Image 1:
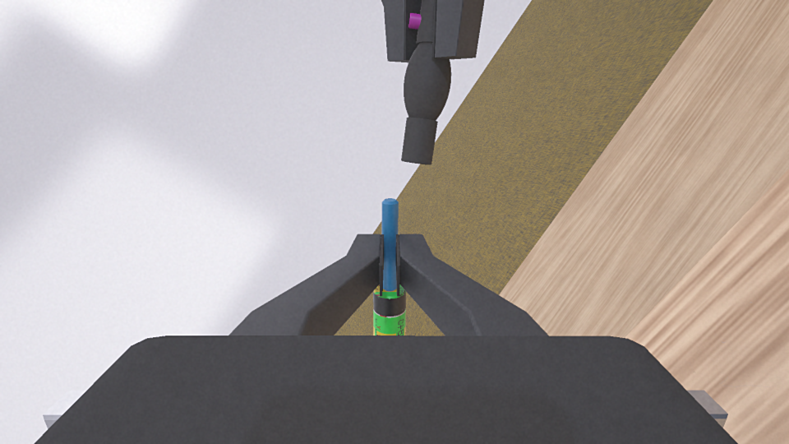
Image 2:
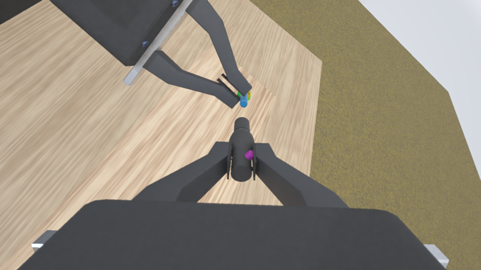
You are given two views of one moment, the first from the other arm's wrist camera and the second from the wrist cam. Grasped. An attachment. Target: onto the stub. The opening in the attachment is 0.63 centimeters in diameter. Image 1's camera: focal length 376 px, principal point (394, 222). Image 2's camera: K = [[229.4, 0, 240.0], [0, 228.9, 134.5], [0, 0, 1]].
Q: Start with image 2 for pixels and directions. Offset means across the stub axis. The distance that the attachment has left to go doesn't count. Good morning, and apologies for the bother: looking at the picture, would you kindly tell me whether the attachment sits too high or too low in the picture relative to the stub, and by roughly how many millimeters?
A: Too low, by 11.6 mm
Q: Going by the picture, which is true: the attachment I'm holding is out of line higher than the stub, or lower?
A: lower
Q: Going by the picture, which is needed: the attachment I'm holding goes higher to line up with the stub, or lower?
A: higher
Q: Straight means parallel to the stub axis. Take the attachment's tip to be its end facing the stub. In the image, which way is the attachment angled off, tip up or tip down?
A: Tip up
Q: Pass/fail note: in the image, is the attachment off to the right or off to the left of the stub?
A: Off to the left
